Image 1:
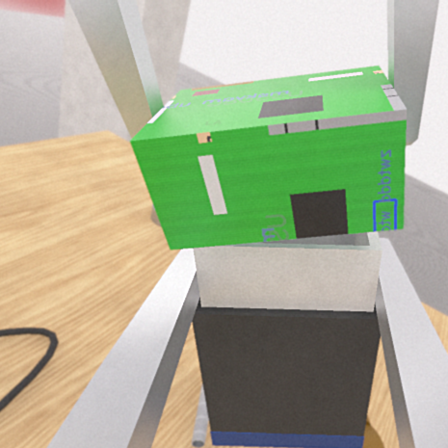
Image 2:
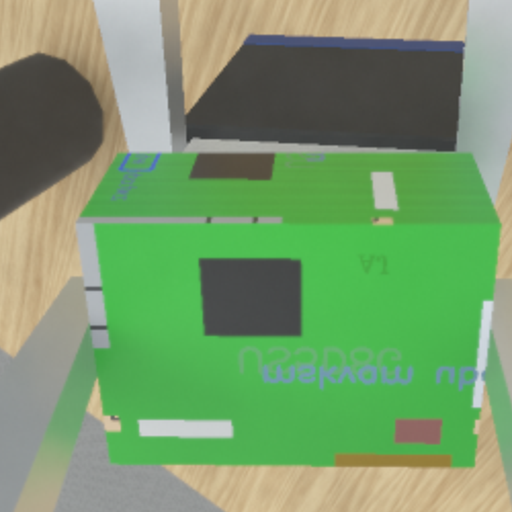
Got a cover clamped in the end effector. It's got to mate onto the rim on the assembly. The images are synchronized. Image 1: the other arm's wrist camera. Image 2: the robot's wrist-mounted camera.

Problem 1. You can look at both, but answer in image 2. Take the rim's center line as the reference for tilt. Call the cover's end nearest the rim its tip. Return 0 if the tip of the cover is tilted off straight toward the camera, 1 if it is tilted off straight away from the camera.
1
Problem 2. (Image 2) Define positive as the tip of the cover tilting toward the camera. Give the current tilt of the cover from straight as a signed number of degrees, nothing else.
-4
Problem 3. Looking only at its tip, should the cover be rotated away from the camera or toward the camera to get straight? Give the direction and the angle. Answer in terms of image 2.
Toward the camera, 4°
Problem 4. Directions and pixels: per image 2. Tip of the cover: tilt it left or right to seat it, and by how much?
Right by 7°
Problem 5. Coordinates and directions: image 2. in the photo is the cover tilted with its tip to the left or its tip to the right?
left
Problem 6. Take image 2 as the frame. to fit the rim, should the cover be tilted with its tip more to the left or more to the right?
right
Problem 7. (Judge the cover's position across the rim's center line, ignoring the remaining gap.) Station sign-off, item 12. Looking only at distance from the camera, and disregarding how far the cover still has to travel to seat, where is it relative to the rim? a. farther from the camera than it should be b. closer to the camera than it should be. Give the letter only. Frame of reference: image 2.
b
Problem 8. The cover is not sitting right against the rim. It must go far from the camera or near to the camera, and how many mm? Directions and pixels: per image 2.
Far from the camera, by 8.3 mm.
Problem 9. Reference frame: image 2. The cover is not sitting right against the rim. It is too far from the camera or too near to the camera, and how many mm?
Too near to the camera, by 8.3 mm.
